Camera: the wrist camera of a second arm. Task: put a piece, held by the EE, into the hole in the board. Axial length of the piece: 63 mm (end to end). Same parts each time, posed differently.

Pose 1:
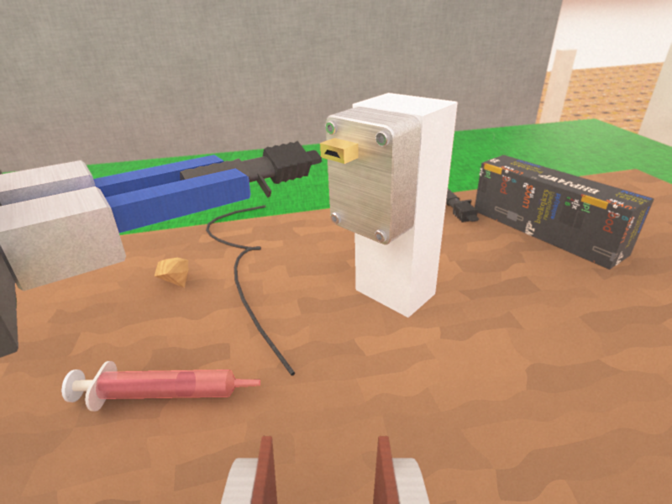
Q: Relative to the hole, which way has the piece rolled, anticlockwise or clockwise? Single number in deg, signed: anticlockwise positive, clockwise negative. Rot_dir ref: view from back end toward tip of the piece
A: -27
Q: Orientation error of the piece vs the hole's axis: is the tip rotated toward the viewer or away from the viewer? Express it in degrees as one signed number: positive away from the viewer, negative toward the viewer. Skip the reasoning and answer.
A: -8
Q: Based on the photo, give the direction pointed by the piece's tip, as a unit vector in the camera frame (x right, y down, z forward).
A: [0.82, -0.31, 0.48]

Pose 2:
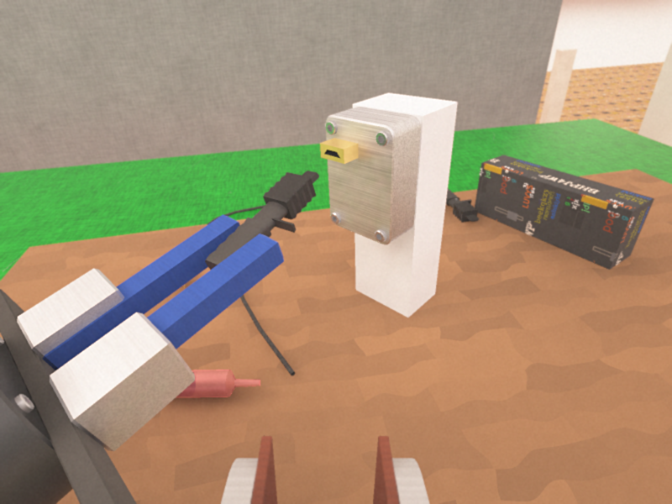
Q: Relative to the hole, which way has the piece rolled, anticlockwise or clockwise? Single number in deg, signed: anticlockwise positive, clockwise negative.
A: 0
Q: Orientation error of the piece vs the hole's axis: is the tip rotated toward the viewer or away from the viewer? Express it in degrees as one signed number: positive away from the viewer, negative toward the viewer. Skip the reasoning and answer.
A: 1
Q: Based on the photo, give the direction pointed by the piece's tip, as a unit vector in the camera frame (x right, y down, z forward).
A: [0.55, -0.67, 0.50]
